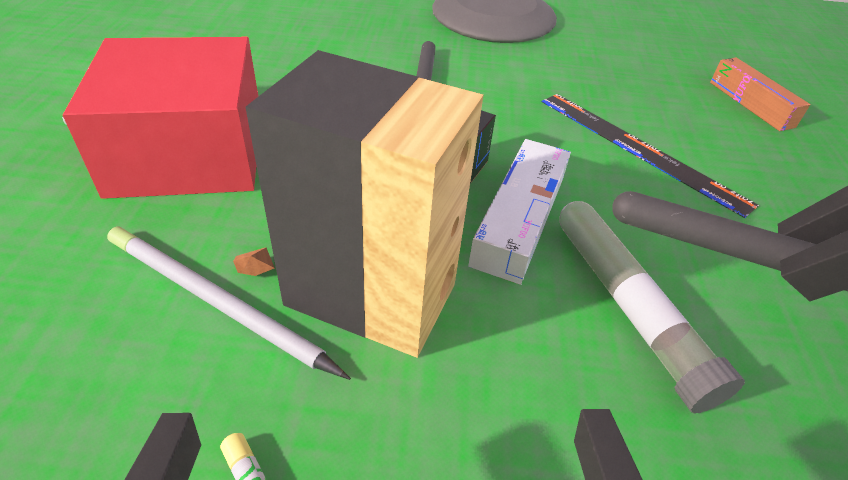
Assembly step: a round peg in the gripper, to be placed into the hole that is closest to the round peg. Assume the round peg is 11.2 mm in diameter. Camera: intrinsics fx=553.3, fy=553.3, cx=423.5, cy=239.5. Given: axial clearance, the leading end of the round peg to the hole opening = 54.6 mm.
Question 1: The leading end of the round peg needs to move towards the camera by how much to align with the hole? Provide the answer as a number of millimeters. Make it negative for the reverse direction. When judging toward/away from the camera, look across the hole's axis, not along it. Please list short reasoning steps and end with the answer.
Tip at (613, 202), hole at (464, 157)
Gap along the axis ≈ 54.6 mm
Pushed straight in, it lands at (463, 158)
Its miss has a component of 0.5 px nearer to the camera
Scale that way ≈ 0.58 px/mm
Offset = 0.5 / 0.58 = 0.9 mm
So: -0.9
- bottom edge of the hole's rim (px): (459, 174)
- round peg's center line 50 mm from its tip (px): (769, 249)
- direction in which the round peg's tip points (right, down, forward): [-0.92, -0.31, 0.24]
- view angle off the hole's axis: 78 degrees
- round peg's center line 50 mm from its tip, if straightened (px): (769, 249)
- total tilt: 0 degrees
